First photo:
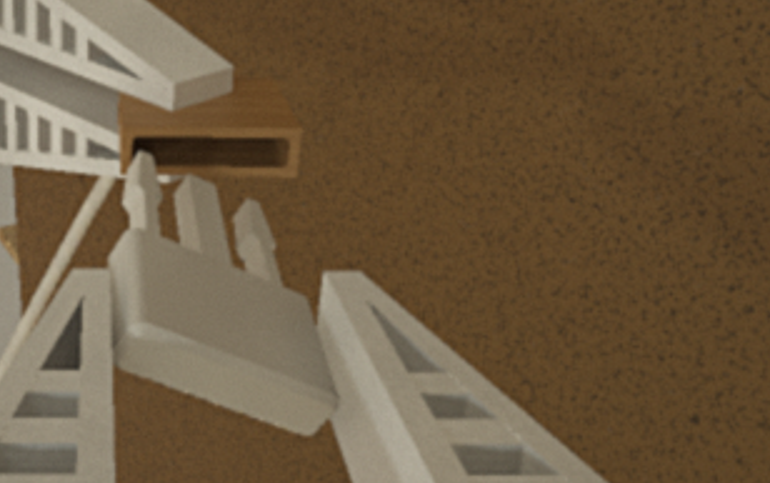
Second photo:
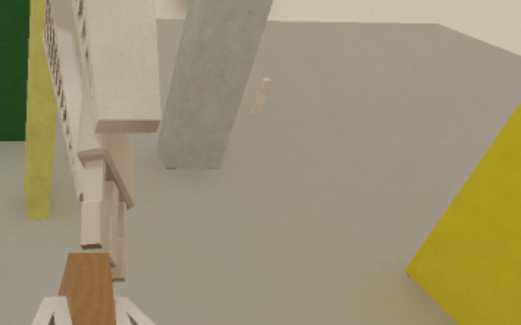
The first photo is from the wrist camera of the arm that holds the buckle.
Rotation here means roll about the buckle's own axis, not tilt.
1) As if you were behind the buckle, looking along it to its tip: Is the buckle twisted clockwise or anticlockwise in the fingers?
clockwise
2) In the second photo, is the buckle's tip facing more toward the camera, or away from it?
toward
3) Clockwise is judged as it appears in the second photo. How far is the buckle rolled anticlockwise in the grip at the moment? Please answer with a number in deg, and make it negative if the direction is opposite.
26
